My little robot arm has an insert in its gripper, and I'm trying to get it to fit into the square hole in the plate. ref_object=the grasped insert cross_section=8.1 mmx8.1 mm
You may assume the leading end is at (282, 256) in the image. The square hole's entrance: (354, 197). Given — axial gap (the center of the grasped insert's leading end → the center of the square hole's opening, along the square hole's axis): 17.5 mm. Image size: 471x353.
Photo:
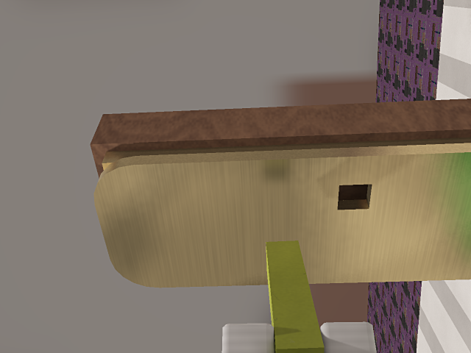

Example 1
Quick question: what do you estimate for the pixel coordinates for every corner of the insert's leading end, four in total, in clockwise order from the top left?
(265, 241), (298, 240), (298, 269), (266, 271)
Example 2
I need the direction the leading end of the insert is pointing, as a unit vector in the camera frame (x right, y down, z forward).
[0.02, -0.28, 0.96]
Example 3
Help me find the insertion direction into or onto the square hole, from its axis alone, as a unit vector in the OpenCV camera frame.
[0.02, -0.60, 0.80]
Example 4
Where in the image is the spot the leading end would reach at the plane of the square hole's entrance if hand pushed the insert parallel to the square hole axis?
(279, 210)
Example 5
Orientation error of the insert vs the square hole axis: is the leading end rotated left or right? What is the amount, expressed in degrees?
4° left
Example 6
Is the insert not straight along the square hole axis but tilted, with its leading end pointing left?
Yes
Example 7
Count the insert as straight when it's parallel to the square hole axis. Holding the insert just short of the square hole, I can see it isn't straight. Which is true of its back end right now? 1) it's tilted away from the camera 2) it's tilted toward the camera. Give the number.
2
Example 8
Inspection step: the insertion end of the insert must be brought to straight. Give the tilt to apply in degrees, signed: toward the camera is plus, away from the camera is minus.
20°
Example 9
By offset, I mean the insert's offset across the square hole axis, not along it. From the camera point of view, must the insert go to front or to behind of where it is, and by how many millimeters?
To front, 0.7 mm
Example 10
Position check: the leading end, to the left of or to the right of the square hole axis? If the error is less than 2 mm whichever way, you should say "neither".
Left
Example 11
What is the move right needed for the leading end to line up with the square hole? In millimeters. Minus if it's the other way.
20.9
